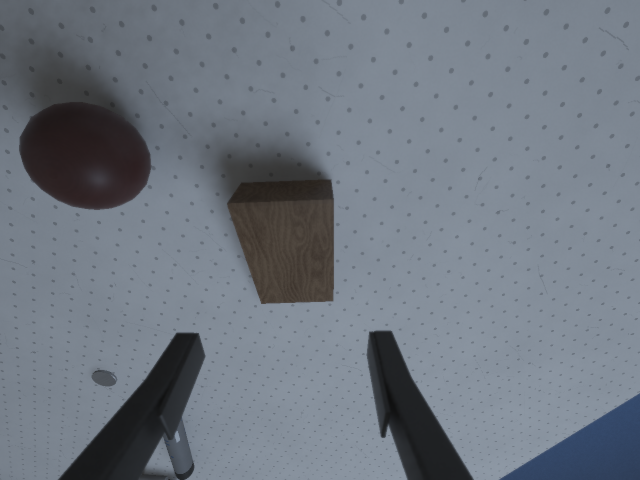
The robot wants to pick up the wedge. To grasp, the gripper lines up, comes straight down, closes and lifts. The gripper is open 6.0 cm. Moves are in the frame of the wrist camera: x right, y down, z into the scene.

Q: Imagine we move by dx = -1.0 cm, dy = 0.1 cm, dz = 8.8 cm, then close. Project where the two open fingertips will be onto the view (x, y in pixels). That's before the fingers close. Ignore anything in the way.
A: [240, 298] and [330, 297]

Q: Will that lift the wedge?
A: No

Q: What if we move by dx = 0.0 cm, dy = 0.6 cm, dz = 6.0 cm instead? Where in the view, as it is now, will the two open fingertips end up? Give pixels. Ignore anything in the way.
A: [245, 317] and [351, 316]

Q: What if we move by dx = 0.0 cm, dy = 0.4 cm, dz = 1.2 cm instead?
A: [214, 342] and [362, 341]
